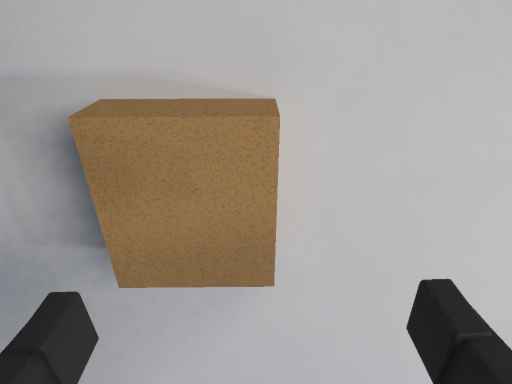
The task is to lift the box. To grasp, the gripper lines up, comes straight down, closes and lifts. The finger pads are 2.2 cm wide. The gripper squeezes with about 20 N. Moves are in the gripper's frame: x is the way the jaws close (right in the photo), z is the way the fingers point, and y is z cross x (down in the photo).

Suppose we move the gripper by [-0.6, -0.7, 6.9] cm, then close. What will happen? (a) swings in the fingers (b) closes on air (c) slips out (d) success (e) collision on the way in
e

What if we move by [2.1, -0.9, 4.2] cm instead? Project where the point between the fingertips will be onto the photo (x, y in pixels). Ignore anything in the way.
[298, 217]

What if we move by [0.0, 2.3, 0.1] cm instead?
[253, 350]

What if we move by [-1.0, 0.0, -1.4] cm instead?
[216, 350]

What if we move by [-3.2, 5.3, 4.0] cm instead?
[194, 320]

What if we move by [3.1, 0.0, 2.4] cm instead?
[326, 259]

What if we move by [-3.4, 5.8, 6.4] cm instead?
[199, 291]

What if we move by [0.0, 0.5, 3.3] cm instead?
[251, 257]
